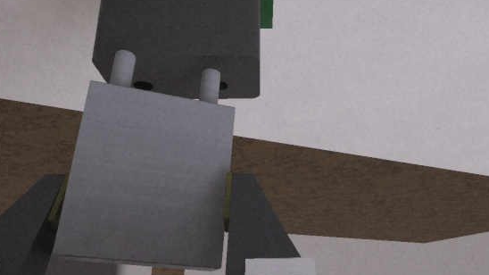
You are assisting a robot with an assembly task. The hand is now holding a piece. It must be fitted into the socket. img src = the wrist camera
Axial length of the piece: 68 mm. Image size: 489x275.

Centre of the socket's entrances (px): (180, 85)
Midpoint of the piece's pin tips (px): (169, 63)
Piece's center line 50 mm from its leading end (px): (148, 205)
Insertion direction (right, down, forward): [-0.01, -0.94, 0.34]
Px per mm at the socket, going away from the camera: 1.2
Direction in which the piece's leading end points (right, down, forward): [0.06, -0.94, 0.34]
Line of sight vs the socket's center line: 62°
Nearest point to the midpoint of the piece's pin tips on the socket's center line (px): (180, 91)
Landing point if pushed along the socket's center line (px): (170, 57)

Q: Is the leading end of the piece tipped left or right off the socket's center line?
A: Right

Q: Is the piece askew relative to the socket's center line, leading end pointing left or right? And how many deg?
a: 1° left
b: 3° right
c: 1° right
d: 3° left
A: b

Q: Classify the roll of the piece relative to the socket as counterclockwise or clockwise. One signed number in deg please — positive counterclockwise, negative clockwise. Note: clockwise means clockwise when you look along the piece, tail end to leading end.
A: -18

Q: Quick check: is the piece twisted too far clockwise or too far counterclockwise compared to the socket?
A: clockwise

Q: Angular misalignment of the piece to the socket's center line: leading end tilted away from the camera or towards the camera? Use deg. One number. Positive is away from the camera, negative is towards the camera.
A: -1

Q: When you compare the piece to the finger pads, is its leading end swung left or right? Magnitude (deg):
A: Right, 4°

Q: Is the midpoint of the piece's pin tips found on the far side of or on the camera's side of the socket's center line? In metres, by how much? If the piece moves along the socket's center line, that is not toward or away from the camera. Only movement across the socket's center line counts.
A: Camera's side, 0.0198 m

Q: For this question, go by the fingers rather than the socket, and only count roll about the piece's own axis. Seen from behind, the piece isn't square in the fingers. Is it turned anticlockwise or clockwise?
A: clockwise

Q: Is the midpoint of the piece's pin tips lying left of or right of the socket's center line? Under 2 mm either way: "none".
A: Left

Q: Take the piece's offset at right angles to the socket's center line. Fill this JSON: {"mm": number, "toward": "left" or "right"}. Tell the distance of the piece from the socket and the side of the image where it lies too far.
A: {"mm": 4.5, "toward": "left"}
